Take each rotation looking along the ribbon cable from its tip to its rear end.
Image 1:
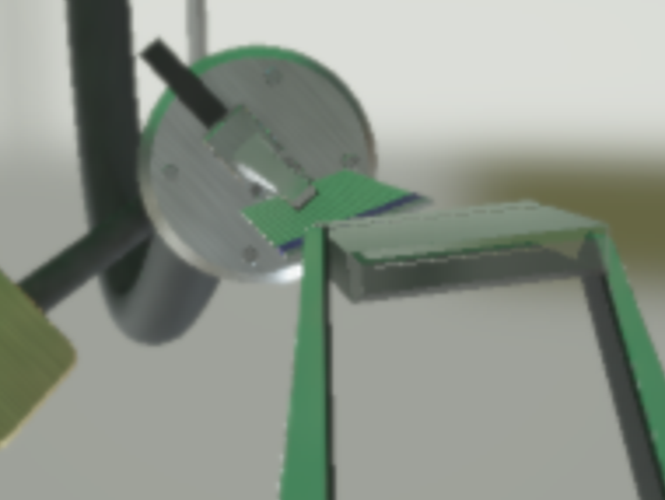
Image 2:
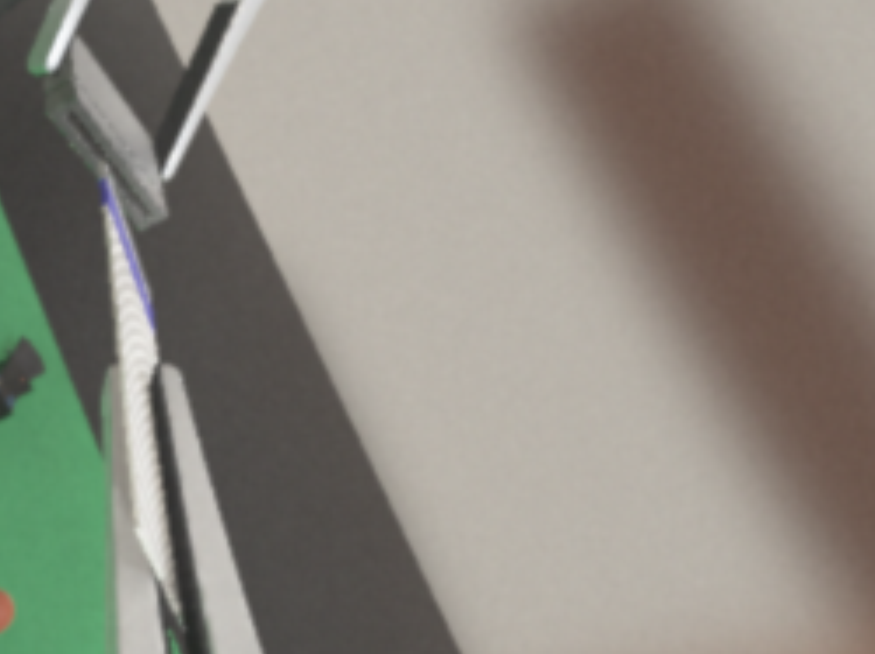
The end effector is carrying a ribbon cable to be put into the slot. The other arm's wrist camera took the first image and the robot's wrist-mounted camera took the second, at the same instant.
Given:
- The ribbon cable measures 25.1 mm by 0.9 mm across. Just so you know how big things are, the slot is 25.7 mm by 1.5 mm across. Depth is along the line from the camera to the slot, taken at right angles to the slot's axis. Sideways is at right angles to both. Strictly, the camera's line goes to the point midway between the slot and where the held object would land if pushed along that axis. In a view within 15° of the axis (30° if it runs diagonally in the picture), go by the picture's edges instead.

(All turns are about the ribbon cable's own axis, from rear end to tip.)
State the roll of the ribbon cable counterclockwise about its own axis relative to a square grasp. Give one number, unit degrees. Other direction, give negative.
-23
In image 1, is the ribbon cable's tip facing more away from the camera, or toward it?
Toward
